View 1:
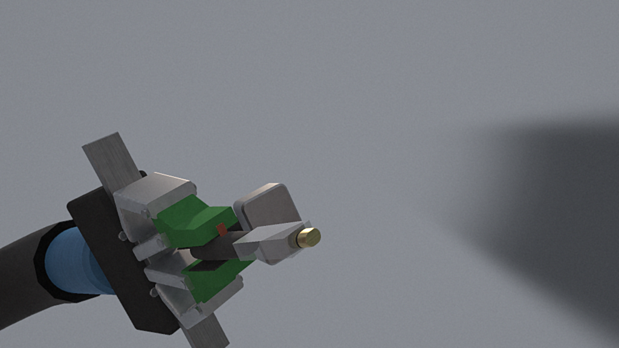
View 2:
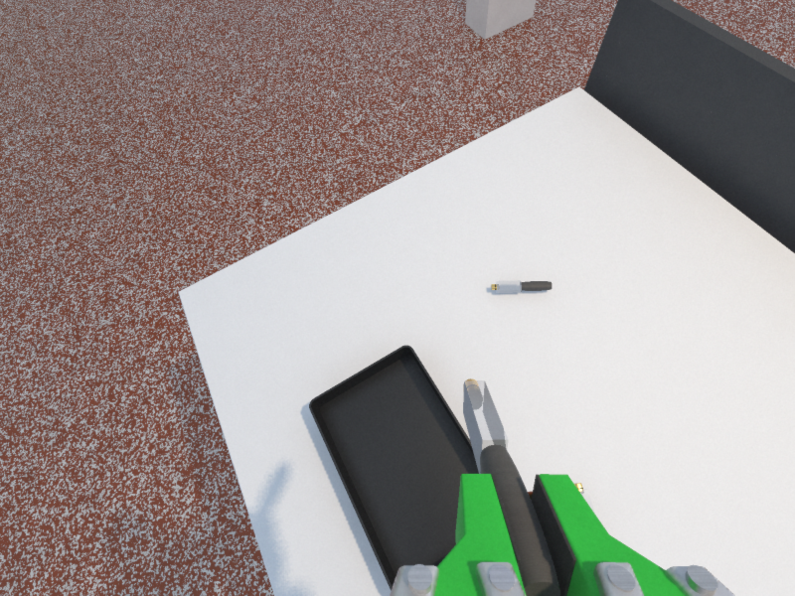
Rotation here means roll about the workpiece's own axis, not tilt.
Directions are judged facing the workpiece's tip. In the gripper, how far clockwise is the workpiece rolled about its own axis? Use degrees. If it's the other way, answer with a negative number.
2
